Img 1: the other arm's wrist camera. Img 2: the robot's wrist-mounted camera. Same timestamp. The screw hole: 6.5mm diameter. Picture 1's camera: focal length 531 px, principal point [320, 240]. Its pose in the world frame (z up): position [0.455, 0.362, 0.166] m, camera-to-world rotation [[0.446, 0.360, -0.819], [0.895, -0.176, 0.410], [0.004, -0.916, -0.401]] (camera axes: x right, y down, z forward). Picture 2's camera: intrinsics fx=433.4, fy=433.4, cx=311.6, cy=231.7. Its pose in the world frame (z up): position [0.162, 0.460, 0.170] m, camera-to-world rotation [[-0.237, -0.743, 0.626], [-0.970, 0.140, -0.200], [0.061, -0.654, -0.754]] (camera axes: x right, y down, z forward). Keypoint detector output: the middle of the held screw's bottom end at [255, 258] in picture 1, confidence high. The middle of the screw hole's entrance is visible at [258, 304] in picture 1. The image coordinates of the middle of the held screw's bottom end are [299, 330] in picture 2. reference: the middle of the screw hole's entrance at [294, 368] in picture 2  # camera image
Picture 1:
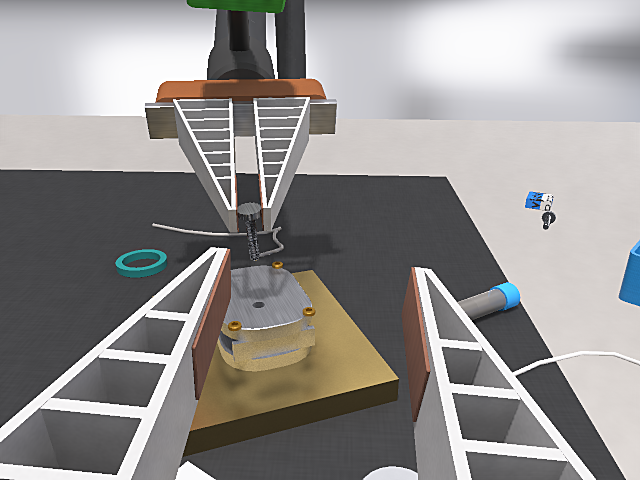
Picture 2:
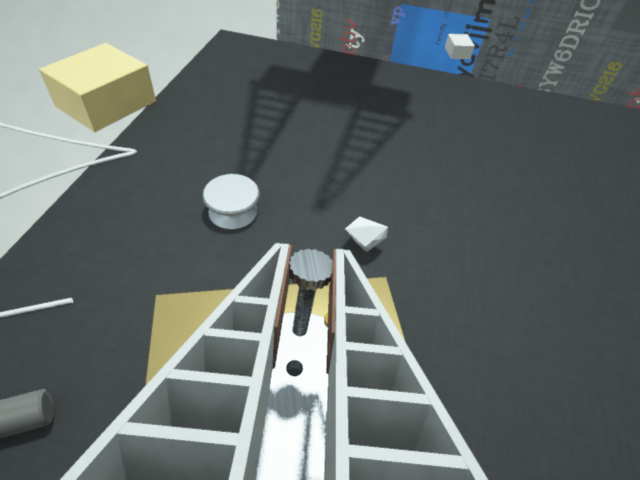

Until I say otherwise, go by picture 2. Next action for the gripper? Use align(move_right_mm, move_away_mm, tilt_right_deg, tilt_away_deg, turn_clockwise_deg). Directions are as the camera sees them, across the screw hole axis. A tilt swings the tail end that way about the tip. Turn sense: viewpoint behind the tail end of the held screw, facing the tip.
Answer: align(-0.7, 0.0, -4, -8, 0)
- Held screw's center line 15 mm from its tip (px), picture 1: [251, 232]
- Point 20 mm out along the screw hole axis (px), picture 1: [257, 271]
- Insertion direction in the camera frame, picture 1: [0.00, 0.92, 0.40]
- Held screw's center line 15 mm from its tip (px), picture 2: [305, 298]
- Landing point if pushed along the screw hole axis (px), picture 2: [296, 368]
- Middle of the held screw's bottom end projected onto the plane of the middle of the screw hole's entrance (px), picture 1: [257, 305]

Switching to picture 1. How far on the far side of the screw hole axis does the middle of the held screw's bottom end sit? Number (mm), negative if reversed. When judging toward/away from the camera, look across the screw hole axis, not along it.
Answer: 0

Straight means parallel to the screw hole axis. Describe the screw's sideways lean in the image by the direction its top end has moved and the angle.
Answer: Left, 3.3°

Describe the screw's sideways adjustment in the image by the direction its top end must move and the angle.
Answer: Right, 3.3°
